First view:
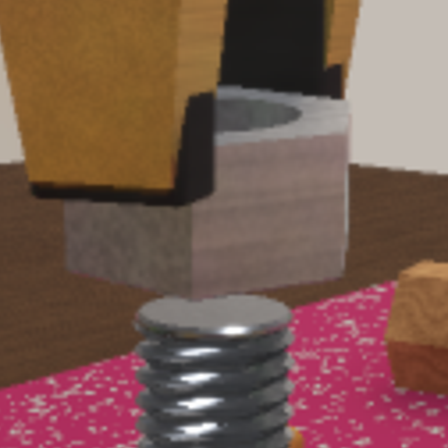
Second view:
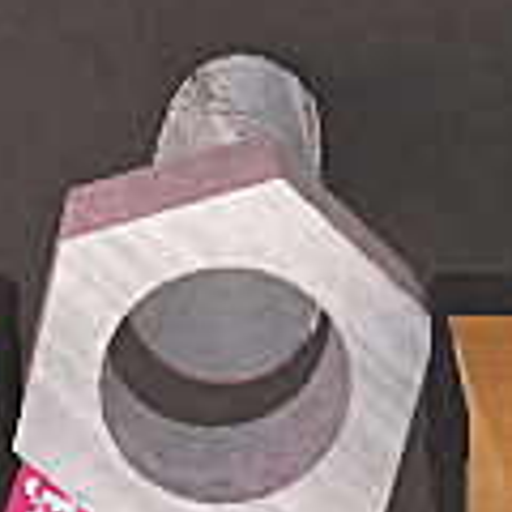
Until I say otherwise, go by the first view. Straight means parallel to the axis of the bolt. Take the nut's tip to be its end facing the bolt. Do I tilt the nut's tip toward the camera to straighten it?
Yes.
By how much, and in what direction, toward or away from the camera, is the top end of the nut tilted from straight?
5° toward the camera
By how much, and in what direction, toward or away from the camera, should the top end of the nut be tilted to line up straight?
5° away from the camera
